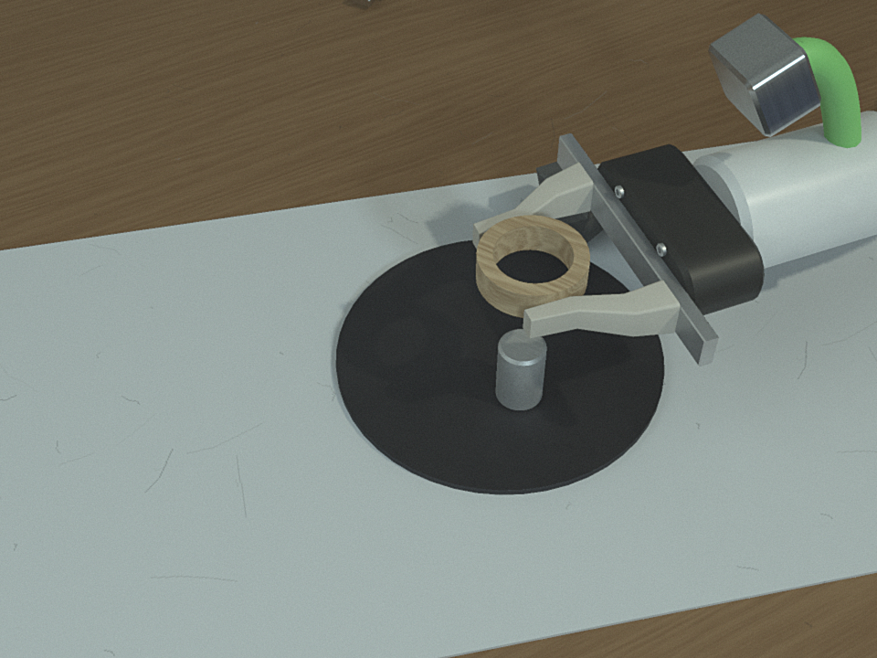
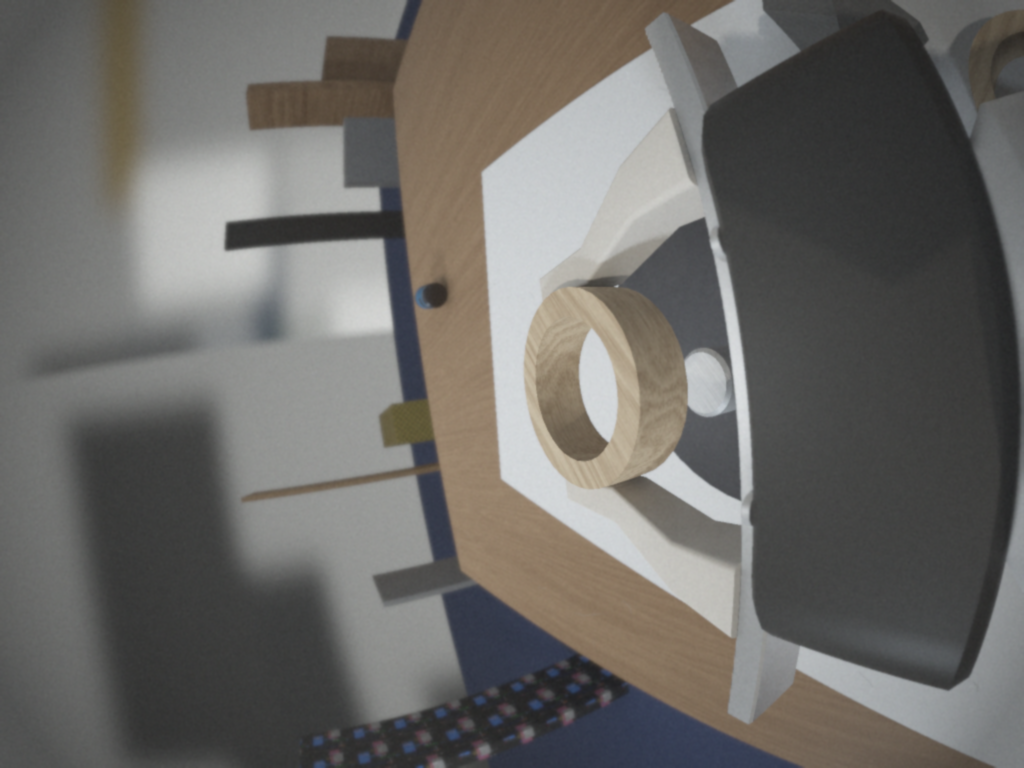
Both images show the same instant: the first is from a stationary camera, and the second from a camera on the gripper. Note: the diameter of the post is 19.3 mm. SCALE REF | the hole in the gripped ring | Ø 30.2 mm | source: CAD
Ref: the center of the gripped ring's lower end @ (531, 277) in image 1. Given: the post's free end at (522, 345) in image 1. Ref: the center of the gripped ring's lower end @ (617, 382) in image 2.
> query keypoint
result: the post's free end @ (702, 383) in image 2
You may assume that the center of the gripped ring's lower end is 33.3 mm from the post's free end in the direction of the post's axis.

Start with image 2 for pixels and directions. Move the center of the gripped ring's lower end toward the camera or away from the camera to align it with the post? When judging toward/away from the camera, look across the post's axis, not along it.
Away
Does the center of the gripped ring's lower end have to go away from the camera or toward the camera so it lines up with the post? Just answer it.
Away
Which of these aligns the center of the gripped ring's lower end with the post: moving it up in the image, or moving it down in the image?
Down
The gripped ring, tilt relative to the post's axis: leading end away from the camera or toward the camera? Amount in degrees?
0°
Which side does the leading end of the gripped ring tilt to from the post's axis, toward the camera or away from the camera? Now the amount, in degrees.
0°
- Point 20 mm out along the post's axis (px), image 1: (525, 311)
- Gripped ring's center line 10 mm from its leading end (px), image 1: (532, 259)
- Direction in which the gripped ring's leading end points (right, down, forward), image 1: [0.00, 0.66, 0.75]
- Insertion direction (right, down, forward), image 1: [0.00, 0.66, 0.75]
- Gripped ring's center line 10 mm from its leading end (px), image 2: (581, 388)
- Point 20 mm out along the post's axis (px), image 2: (651, 392)
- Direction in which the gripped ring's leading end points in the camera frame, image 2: [0.90, -0.12, 0.42]
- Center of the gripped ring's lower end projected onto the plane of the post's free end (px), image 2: (710, 367)
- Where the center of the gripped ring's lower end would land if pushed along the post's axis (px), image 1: (526, 335)
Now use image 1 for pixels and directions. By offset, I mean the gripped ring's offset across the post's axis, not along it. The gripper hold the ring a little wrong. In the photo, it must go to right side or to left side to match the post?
Left side
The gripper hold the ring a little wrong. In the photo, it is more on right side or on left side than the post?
Right side
